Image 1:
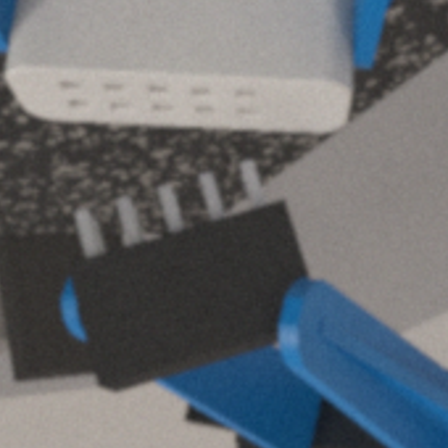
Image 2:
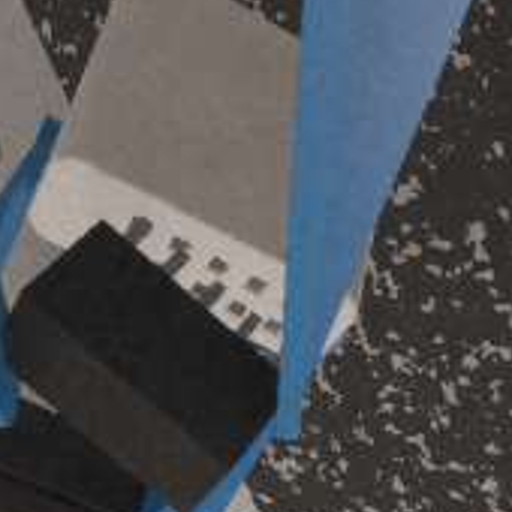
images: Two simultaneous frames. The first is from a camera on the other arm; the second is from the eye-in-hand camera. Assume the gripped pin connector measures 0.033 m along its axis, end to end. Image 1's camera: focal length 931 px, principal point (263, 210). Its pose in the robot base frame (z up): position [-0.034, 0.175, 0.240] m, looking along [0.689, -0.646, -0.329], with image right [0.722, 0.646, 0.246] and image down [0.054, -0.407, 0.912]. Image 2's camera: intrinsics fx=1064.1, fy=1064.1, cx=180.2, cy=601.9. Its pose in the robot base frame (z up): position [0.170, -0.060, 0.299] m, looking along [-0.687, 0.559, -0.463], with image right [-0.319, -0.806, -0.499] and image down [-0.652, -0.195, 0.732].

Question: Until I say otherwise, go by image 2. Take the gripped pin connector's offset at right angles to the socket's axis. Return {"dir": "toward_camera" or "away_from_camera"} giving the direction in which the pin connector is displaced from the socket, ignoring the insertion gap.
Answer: {"dir": "toward_camera"}
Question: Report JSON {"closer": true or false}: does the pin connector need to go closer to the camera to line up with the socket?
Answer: {"closer": false}
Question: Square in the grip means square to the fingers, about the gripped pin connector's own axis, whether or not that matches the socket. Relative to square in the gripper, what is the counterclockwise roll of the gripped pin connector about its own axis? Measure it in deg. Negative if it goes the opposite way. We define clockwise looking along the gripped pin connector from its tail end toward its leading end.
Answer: -29
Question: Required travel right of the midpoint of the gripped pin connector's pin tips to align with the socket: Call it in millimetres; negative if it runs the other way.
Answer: -1.3
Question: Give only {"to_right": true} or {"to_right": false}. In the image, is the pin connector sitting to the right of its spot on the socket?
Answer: {"to_right": true}
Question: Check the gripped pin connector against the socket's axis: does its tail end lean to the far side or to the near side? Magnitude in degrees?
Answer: 8° to the near side
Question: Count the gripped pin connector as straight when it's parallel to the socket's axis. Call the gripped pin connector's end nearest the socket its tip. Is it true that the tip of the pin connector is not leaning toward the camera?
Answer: Yes
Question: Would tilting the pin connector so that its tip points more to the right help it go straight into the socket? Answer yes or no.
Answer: no
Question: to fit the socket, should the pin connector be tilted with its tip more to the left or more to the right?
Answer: left
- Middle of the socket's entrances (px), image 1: (161, 100)
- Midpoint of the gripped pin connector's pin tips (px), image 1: (167, 193)
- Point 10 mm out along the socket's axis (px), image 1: (156, 150)
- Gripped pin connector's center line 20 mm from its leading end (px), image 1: (195, 291)
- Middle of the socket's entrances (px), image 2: (208, 279)
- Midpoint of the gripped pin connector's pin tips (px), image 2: (208, 302)
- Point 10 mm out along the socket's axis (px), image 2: (196, 319)
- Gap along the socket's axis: 14.5 mm
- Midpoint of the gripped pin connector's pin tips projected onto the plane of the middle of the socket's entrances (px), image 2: (226, 241)
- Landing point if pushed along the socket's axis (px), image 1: (173, 123)
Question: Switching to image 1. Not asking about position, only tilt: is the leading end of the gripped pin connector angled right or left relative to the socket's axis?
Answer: Left
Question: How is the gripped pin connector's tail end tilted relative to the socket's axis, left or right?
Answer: Right
